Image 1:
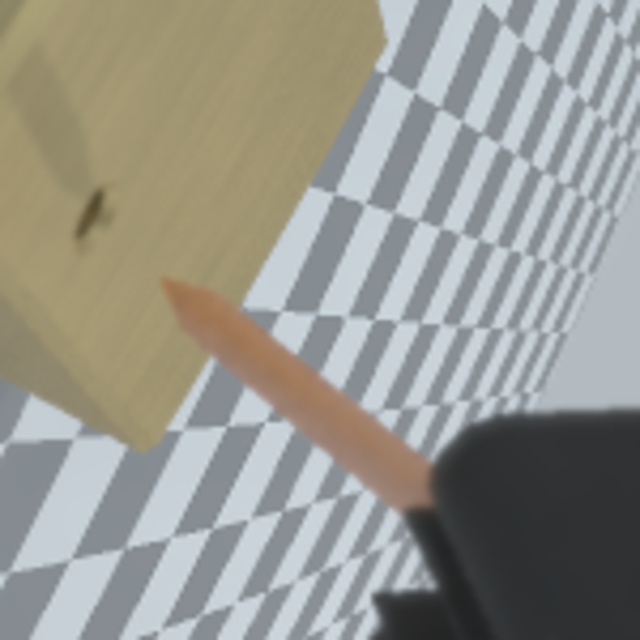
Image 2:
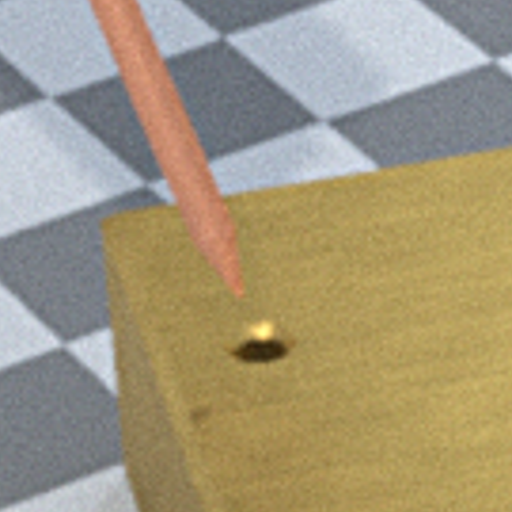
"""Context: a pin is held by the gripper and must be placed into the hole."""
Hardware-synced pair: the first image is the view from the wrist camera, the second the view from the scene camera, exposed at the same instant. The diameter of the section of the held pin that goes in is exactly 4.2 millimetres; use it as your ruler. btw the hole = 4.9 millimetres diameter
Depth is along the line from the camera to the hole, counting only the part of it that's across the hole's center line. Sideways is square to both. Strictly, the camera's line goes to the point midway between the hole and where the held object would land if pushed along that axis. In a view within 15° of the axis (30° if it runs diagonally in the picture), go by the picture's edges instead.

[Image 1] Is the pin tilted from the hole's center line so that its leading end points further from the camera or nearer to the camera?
further

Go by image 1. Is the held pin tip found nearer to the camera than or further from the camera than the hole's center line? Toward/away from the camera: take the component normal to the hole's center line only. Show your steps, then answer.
Image 1: leading end at x=162, y=280, hole at x=97, y=218
Image 2: leading end at x=240, y=296, hole at x=260, y=343
Let g be the gap along the axis, d the offset away from image 1's camera, and s the offset downward in image 1
s ≈ 2.3 mm
In image 1 it looks 7.2 mm out along the axis: 0.92 g + 0.38 d = 7.2
In image 2 it looks 4.5 mm out along the axis: 0.83 g - 0.51 d - 0.2 s = 4.5
Solving: g = 7.1 mm, d = 1.8 mm
=> further

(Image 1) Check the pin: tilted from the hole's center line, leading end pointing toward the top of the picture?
yes
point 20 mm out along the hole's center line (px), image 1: x=304, y=316
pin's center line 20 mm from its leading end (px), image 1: x=296, y=391
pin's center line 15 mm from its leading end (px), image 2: x=177, y=149
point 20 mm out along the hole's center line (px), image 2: x=246, y=164
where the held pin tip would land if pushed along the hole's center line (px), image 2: x=245, y=358
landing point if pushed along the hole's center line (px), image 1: x=92, y=245
